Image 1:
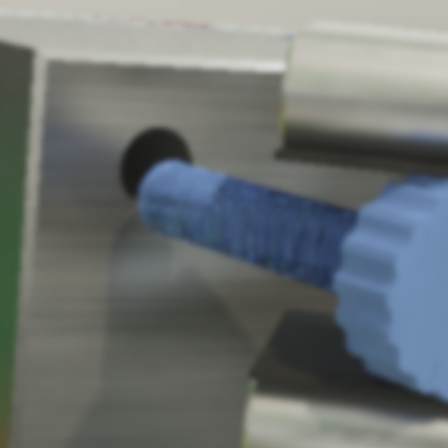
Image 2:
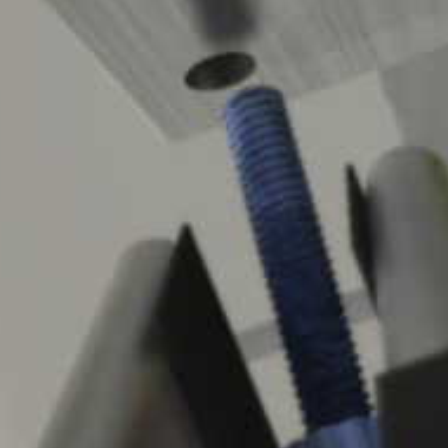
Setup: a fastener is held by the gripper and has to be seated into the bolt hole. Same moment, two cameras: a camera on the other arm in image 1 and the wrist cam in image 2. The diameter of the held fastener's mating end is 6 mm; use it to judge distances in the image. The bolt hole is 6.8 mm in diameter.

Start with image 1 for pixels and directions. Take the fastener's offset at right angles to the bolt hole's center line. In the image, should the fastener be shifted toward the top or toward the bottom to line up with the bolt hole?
Toward the top
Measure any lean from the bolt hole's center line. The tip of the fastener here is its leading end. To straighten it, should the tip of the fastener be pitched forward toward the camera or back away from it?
The tip should be pitched back away from the camera.
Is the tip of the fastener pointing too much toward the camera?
Yes
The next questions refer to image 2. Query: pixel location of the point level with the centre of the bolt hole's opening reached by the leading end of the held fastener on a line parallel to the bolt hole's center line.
(241, 67)
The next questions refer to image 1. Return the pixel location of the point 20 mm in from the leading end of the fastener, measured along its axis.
(311, 241)
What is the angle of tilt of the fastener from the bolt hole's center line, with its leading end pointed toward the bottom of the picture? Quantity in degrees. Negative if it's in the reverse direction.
+1
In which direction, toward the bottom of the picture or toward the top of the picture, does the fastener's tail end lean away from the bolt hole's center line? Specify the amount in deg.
up, 1 degree
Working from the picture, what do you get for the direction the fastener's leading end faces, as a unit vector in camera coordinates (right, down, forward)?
[-0.51, -0.33, 0.80]
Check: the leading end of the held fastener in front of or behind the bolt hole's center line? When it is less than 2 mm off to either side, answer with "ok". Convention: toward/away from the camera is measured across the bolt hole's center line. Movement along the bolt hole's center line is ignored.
ok
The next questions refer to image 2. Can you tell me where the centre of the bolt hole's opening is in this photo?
(220, 71)
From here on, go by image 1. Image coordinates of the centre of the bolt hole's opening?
(156, 168)
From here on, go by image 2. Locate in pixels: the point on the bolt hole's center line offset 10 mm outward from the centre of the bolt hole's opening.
(248, 168)
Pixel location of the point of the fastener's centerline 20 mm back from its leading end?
(307, 303)
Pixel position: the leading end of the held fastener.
(251, 102)
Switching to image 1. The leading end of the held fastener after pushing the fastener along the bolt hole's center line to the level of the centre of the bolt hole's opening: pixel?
(147, 190)
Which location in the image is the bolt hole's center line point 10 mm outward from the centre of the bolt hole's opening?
(215, 187)
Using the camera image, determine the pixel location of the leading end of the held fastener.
(168, 197)
